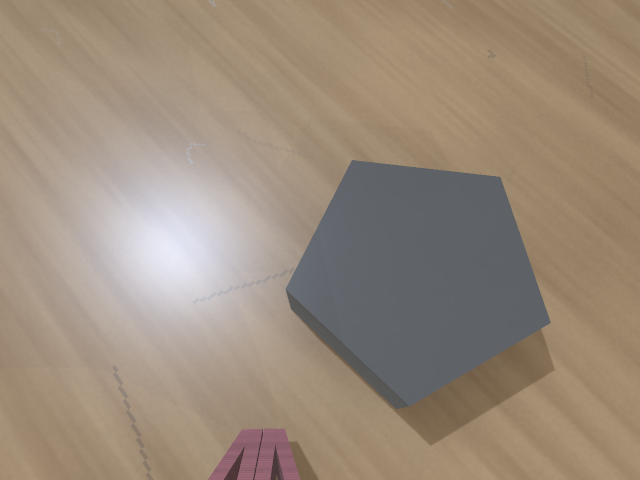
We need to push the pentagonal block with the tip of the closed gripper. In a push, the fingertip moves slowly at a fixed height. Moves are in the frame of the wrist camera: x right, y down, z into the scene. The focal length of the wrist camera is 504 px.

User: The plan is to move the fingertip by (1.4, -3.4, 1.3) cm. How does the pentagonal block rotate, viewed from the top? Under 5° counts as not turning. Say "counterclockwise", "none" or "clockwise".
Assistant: clockwise

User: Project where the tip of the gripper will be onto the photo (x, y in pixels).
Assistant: (340, 240)

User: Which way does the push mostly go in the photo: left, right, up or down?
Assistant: up

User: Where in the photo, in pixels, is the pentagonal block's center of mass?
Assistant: (411, 277)
